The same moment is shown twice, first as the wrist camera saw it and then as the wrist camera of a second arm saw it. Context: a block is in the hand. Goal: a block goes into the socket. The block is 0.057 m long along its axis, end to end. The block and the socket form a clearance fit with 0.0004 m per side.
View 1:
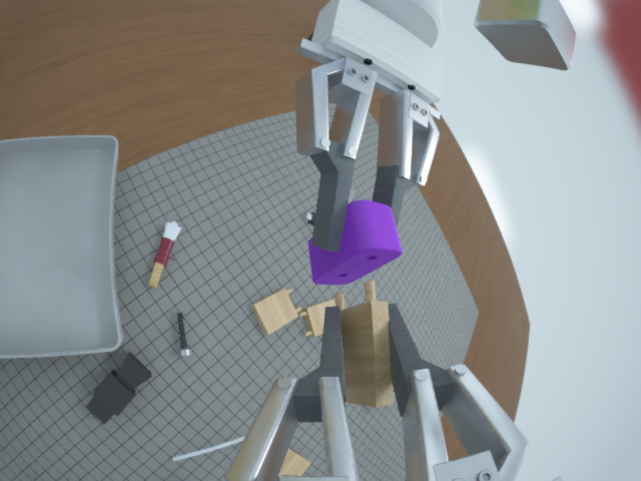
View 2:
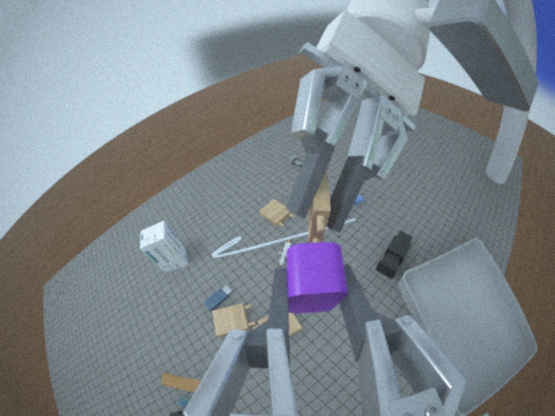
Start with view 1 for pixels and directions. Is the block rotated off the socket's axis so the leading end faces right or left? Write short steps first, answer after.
Leading end at [353, 288]
50 mm back along its center line: [357, 388]
If it were straight, that would be at [368, 387]
The difference has a component of 11.1 px left
At about 2.12 px/mm, that's 11.1 / 2.12 = 5.2 mm
Its back end leans asin(5.2 / 50) = 6° that way, so its leading end points right
=> Right

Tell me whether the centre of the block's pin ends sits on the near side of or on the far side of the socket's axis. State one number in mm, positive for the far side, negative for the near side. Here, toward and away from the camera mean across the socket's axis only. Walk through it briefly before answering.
View 1: leading end at [353, 288], socket at [356, 267]
View 2: leading end at [318, 243], socket at [314, 260]
Let g be the gap along the axis, d the offset away from view 1's camera, and s the offset to the right in view 1
s ≈ -3.2 mm
In view 1 it looks 10.2 mm out along the axis: 0.95 g + 0.31 d = 10.2
In view 2 it looks 3.6 mm across the axis (right is positive): -0.73 d - 0.69 s = 3.6
Solving: g = 11.4 mm, d = -1.9 mm
=> -1.9

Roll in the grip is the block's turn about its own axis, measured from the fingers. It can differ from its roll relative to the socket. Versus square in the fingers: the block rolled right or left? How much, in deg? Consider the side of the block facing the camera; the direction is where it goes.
31° right
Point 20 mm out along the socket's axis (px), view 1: [362, 304]
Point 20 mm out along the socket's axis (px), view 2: [311, 230]
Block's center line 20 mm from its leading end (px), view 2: [318, 216]
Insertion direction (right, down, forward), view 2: [0.01, 0.82, -0.57]
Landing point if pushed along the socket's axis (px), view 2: [320, 260]
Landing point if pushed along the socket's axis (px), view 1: [349, 267]

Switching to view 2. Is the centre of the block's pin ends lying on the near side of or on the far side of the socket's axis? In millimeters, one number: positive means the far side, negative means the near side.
1.1
